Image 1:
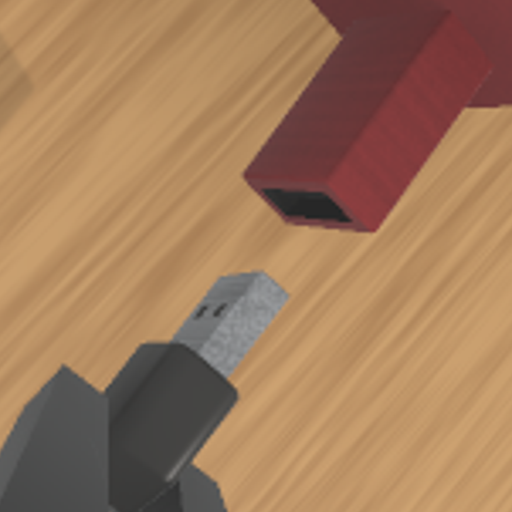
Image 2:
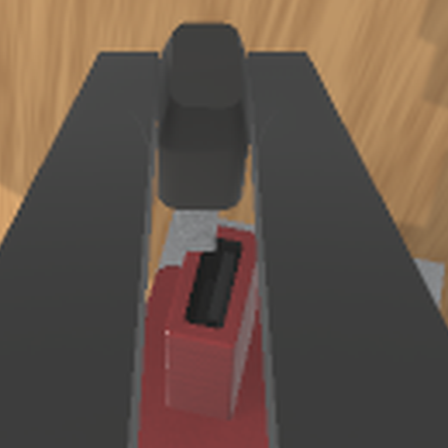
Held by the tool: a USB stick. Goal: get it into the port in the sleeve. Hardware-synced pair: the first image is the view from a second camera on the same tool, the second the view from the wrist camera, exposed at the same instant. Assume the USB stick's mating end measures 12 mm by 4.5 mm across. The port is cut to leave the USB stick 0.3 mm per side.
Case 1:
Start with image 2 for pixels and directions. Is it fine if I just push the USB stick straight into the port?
Not yet. Tilt the USB stick's tail end 2° to the left, pivoting on its tip. Roll it 13° clockwise, as seen from its tail end. Shift the USB stick 2 mm to the right and 5 mm nearer to the camera. Then push it straight in.
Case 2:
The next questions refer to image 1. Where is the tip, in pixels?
[254, 285]
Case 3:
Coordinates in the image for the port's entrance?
[305, 204]
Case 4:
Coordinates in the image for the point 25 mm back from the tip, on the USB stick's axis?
[120, 459]
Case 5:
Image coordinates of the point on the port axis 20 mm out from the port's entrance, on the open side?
[200, 350]
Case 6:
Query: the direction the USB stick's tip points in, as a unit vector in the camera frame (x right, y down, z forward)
[0.60, -0.78, 0.16]
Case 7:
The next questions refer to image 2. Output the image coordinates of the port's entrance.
[214, 281]
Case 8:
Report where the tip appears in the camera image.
[195, 208]
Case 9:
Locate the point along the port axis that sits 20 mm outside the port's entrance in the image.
[216, 199]
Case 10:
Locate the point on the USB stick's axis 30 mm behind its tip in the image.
[206, 65]
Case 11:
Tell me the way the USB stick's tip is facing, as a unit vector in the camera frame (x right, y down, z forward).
[-0.04, 0.59, 0.81]
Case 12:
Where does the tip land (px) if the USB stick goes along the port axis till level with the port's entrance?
[195, 244]
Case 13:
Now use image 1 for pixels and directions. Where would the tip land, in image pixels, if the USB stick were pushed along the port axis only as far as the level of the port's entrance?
[299, 222]
